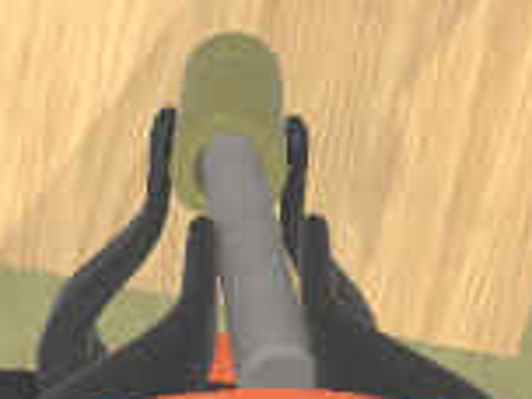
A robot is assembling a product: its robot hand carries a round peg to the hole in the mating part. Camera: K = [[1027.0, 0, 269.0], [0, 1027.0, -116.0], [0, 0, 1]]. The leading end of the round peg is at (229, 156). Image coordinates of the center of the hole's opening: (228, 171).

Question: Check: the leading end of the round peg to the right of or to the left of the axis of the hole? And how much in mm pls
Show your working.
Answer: Tip at (229, 156), hole at (228, 171)
Gap along the axis ≈ 8.5 mm
Pushed straight in, it lands at (230, 132)
Its miss has a component of 0.5 px to the right
Scale that way ≈ 5.54 px/mm
Offset = 0.5 / 5.54 = 0.1 mm
Final answer: right, 0.1 mm

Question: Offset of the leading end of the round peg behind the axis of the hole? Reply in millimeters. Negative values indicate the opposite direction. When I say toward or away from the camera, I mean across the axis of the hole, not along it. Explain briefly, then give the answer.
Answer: Tip at (229, 156), hole at (228, 171)
Gap along the axis ≈ 8.5 mm
Pushed straight in, it lands at (230, 132)
Its miss has a component of 38.5 px toward the viewer
Scale that way ≈ 5.01 px/mm
Offset = 38.5 / 5.01 = 7.7 mm
Final answer: -7.7

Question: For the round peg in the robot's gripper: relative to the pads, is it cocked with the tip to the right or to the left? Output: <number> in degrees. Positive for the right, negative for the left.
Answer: -7
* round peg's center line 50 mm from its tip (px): (272, 356)
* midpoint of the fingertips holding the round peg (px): (258, 243)
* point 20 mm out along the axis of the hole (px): (226, 234)
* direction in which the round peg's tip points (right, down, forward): [-0.14, -0.25, 0.96]
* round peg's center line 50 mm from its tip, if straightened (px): (221, 358)
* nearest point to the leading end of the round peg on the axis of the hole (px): (227, 196)
